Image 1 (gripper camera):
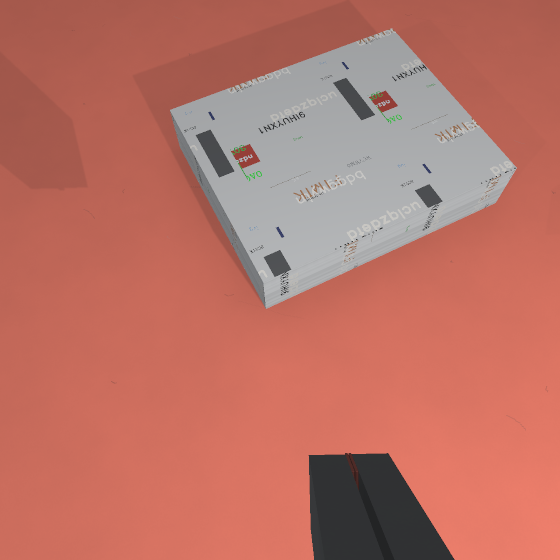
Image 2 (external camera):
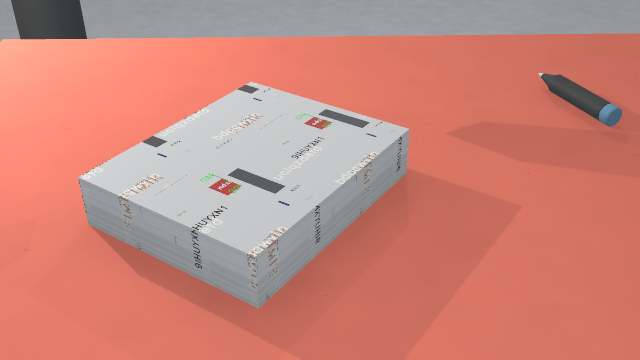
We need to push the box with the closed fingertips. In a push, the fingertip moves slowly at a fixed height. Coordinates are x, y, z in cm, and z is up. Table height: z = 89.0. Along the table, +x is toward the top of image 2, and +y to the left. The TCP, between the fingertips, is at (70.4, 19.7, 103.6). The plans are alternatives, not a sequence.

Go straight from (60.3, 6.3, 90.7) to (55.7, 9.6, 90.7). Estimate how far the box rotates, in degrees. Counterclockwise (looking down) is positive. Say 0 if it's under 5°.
10

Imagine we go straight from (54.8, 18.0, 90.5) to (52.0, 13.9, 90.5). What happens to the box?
It slides along with almost no turn.

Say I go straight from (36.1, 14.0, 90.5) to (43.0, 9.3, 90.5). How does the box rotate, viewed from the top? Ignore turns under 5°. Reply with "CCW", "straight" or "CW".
CCW
